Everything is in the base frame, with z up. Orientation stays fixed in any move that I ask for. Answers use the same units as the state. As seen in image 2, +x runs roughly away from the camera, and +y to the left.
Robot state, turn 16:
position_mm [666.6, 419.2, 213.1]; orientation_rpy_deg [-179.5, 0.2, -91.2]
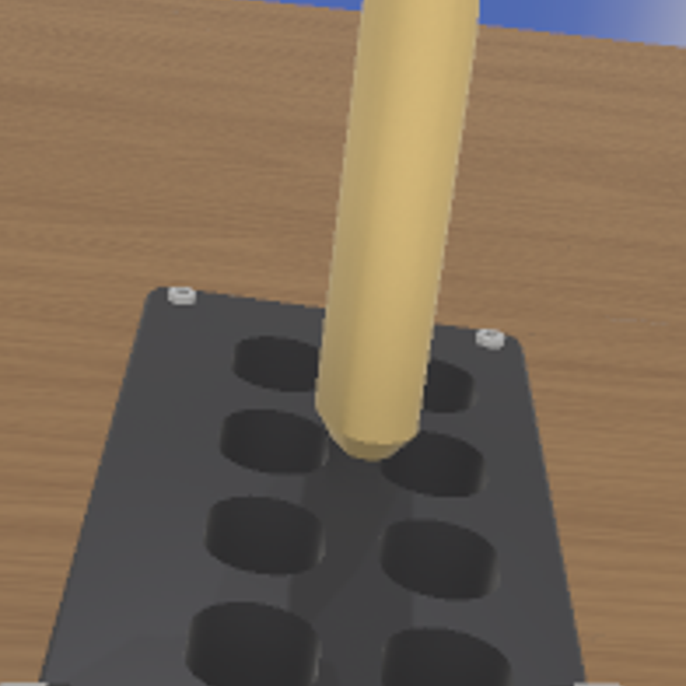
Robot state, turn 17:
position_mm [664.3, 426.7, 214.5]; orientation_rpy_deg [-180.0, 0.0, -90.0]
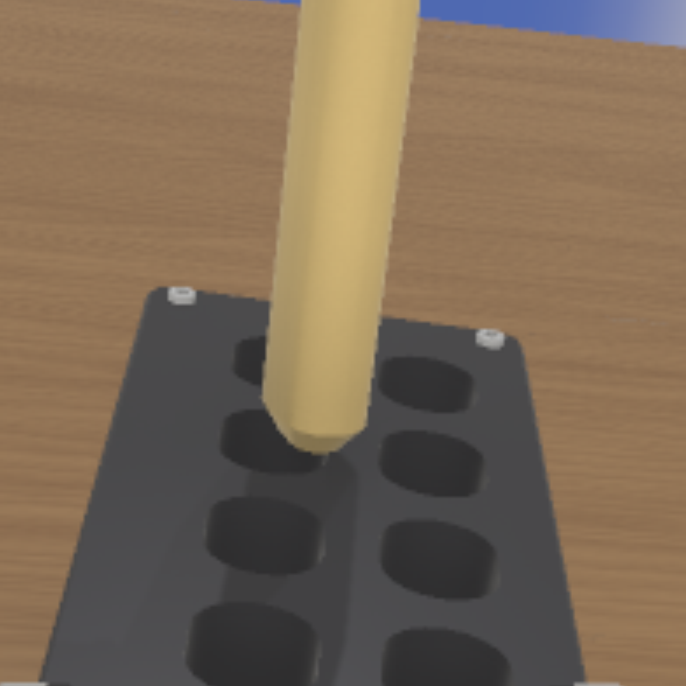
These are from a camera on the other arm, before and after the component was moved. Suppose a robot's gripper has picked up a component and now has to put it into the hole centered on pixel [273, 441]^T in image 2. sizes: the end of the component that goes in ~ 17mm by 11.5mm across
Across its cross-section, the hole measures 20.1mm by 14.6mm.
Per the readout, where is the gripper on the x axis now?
664.3 mm
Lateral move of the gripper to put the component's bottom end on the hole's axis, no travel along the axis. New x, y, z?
[665.0, 431.4, 214.5]
